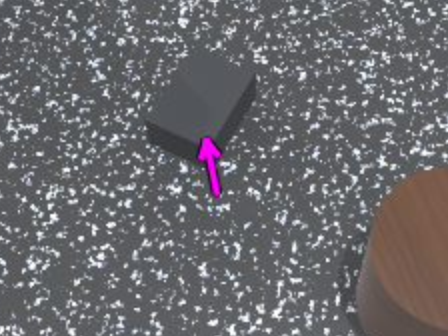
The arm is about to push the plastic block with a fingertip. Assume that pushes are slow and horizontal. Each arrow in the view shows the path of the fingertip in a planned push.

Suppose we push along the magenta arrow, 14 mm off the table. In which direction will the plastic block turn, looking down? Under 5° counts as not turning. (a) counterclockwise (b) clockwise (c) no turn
c
